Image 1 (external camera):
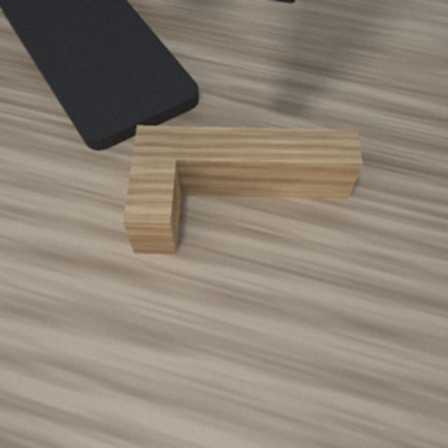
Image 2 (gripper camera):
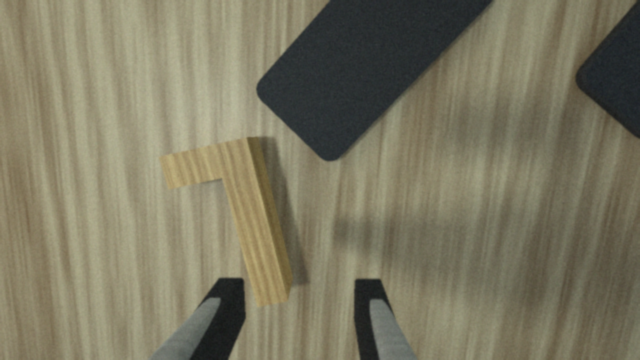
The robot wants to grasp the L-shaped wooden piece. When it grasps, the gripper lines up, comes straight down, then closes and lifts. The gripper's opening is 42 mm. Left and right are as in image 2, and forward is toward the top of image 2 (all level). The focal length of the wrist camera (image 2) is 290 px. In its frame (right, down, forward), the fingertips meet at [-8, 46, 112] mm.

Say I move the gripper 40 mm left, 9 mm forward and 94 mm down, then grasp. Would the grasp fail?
No

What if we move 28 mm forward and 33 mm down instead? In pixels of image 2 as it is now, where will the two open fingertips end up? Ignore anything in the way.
[261, 206] and [348, 206]

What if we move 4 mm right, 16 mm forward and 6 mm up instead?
[251, 266] and [369, 267]

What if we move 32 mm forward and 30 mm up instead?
[209, 251] and [367, 251]

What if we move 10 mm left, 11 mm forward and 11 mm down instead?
[227, 259] and [327, 260]

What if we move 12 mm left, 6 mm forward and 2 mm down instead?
[215, 282] and [322, 283]

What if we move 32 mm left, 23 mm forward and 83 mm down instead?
[230, 194] and [294, 194]

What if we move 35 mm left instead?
[155, 297] and [262, 298]
